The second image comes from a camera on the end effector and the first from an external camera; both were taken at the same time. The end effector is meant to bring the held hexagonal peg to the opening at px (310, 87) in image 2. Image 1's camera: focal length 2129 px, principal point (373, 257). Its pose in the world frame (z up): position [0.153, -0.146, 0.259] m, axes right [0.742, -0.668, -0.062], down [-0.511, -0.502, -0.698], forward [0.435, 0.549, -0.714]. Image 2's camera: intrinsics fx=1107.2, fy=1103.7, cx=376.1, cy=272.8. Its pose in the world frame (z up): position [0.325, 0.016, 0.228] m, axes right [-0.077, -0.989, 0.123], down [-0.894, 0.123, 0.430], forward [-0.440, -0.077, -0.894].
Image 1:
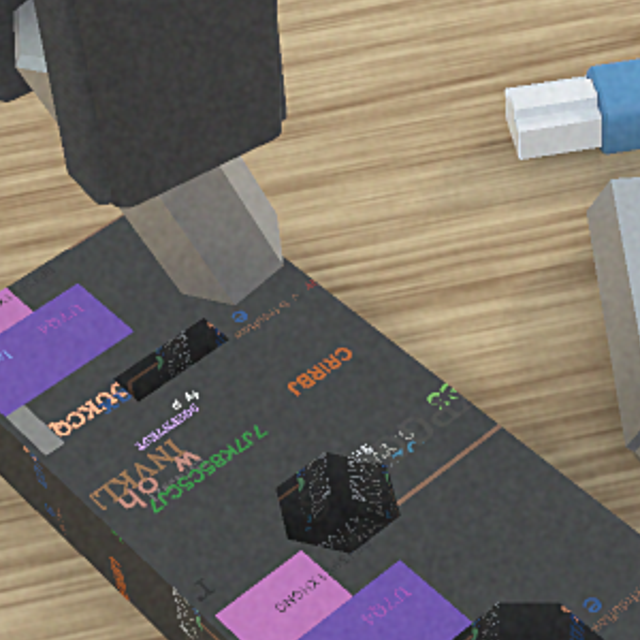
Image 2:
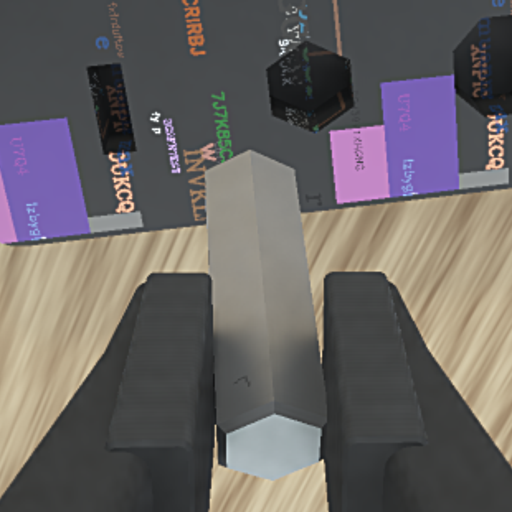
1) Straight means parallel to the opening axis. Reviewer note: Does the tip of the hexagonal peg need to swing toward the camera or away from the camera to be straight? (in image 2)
The tip needs to swing 18° away from the camera.
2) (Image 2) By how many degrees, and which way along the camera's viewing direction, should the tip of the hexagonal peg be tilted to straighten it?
18° away from the camera
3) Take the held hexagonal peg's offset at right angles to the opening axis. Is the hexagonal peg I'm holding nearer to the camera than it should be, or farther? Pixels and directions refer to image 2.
It's farther than it should be.
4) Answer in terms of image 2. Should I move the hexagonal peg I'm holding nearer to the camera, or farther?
I should move it nearer.
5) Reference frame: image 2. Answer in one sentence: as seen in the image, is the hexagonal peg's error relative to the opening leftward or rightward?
Its error is leftward.
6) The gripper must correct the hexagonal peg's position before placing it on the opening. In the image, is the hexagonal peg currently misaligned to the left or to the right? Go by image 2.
To the left
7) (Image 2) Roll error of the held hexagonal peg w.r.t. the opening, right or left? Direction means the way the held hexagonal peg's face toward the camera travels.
right
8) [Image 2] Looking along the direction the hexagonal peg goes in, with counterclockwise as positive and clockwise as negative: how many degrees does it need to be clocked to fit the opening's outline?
7°
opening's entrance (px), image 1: (337, 501)
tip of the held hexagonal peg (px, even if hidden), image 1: (232, 258)
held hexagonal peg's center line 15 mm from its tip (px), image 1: (191, 197)
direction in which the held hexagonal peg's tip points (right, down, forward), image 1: [0.29, 0.51, 0.81]
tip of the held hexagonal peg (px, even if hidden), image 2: (249, 185)
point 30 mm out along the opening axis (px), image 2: (323, 136)
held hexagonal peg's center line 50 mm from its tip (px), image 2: (271, 428)
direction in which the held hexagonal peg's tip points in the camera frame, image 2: [-0.14, -0.68, 0.72]
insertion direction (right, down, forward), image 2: [-0.12, -0.43, 0.89]
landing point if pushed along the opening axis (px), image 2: (244, 108)
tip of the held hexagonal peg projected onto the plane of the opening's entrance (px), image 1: (264, 460)
